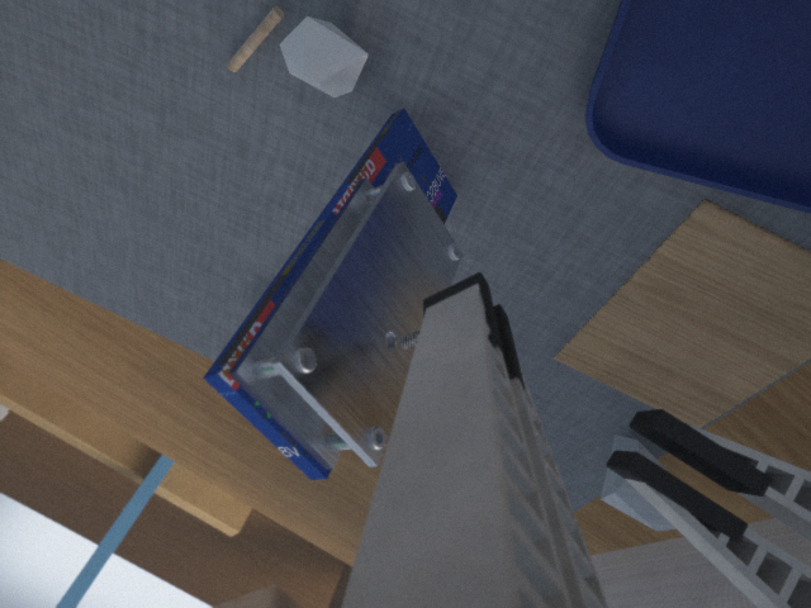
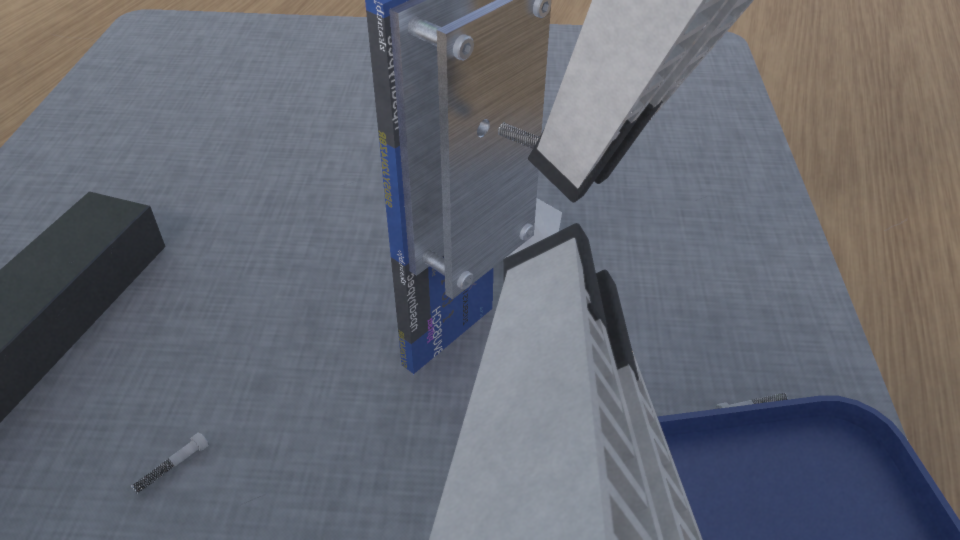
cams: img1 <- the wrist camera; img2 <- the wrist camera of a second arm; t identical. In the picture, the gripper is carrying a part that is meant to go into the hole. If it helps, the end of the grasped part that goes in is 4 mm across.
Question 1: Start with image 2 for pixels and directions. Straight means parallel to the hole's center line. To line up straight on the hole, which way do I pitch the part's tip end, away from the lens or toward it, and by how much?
Away from the lens, 8°

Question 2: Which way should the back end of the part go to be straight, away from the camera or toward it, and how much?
Toward the camera, 8 degrees.

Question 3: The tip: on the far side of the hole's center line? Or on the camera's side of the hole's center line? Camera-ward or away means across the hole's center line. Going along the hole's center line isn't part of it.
camera's side
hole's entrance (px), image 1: [391, 341]
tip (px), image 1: [404, 343]
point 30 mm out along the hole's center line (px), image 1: [474, 323]
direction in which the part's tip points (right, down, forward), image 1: [-0.72, 0.34, 0.61]
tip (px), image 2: [501, 128]
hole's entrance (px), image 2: [483, 128]
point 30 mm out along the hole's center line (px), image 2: [565, 169]
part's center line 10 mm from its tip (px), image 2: [531, 141]
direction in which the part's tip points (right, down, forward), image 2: [-0.84, -0.42, 0.35]
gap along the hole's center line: 6.6 mm
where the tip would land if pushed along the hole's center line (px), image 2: [483, 120]
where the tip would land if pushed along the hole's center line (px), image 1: [387, 346]
